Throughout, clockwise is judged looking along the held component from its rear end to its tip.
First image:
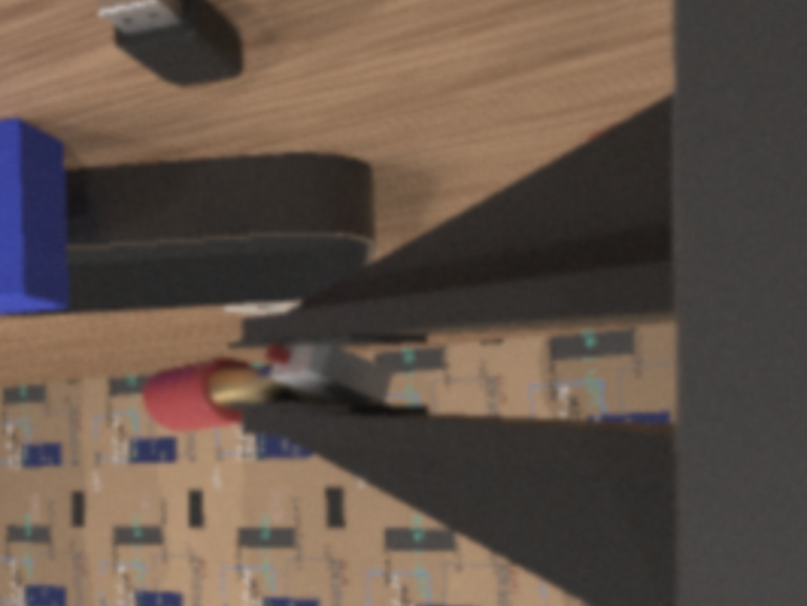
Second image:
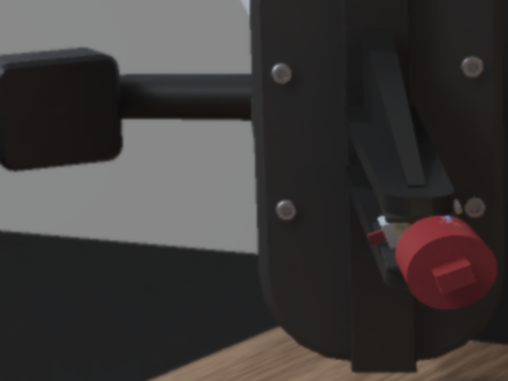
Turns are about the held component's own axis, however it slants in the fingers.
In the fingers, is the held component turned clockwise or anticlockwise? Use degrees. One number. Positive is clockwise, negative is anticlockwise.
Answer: +20
